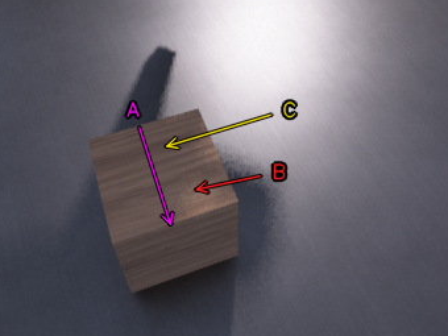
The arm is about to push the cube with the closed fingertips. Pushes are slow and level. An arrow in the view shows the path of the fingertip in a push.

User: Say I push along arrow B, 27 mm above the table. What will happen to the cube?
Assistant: It slides along with almost no turn.
